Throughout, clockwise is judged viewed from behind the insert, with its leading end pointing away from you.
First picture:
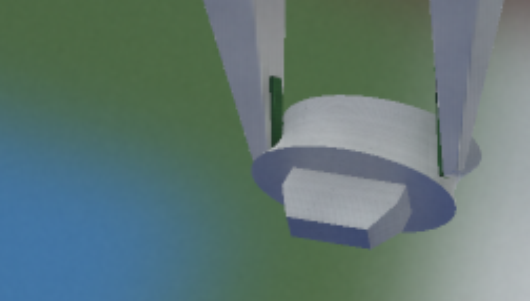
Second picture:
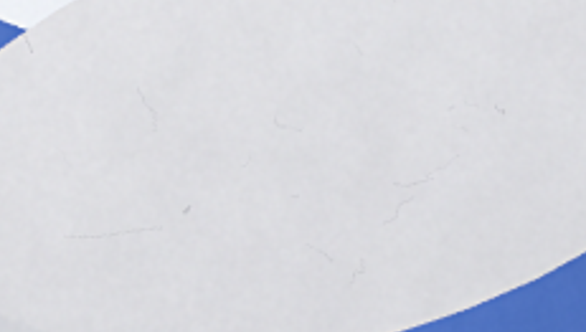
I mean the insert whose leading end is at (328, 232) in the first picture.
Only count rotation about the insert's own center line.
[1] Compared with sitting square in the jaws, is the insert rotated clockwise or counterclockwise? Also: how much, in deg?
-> 16° counterclockwise
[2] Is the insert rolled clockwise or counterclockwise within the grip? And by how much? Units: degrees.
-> 16° counterclockwise
